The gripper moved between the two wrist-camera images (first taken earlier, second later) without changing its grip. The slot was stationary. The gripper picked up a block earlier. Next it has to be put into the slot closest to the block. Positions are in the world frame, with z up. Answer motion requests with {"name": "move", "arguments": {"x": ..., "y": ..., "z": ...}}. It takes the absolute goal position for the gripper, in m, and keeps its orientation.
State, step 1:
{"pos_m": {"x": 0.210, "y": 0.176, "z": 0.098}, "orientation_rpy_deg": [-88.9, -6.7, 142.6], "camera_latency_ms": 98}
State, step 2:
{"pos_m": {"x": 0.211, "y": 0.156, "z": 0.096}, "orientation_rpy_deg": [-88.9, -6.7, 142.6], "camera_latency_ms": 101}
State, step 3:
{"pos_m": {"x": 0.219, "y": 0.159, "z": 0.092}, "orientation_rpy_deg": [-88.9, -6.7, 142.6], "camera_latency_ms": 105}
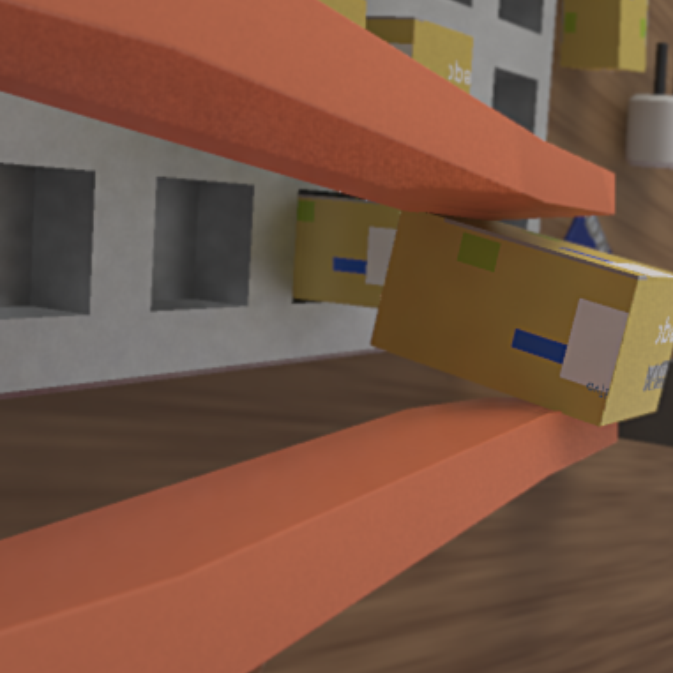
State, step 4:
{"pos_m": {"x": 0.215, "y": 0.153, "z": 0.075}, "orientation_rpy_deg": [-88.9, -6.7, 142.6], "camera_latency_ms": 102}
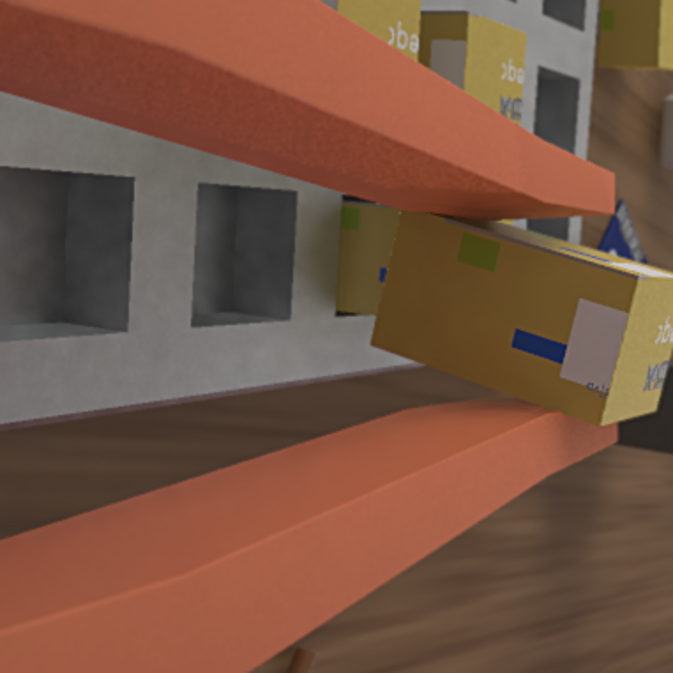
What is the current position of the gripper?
{"x": 0.215, "y": 0.153, "z": 0.075}

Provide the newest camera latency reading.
102 ms

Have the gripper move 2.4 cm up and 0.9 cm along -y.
{"name": "move", "arguments": {"x": 0.215, "y": 0.144, "z": 0.099}}
